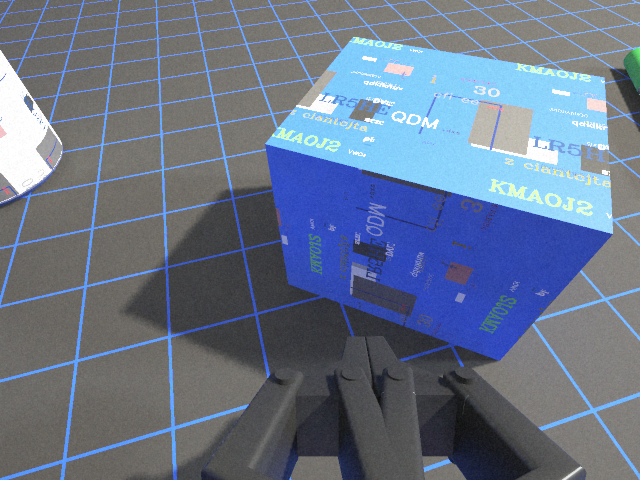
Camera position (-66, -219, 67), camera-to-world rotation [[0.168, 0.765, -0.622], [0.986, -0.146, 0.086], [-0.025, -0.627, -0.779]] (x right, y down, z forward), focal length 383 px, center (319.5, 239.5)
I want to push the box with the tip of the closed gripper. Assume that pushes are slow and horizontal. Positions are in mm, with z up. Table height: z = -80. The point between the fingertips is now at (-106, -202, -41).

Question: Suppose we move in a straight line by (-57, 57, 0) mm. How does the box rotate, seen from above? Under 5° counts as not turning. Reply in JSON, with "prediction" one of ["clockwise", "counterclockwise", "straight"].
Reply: {"prediction": "counterclockwise"}
